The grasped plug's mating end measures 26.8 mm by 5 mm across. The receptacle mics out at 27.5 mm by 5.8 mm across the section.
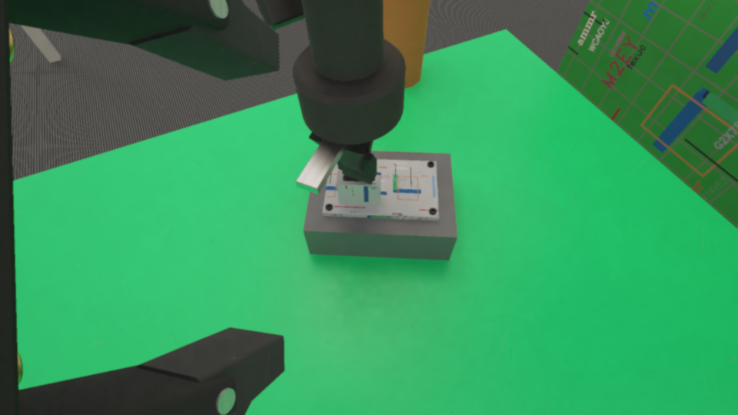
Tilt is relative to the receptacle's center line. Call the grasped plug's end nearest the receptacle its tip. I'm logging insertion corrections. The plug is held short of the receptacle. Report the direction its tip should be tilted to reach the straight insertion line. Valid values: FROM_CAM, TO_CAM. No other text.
TO_CAM
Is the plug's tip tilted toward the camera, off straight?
No.
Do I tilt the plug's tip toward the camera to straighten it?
Yes.
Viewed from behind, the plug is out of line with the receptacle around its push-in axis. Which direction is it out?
Clockwise
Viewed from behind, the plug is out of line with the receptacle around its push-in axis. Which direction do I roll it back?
Counterclockwise
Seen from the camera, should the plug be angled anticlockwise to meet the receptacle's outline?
Yes
